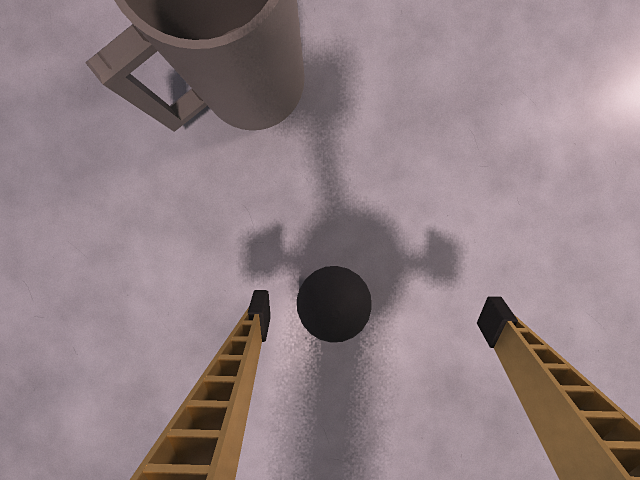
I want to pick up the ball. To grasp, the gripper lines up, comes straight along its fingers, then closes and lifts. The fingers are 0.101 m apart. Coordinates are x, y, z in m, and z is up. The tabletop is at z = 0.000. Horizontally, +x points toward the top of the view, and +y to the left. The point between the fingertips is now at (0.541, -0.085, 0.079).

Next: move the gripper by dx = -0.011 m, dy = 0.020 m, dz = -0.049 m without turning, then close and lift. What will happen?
It's held firmly, and lifts cleanly.

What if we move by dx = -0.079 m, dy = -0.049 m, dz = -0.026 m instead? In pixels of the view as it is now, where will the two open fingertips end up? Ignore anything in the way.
(364, 429) and (540, 434)

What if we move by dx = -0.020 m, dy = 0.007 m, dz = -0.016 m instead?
(261, 333) and (451, 338)
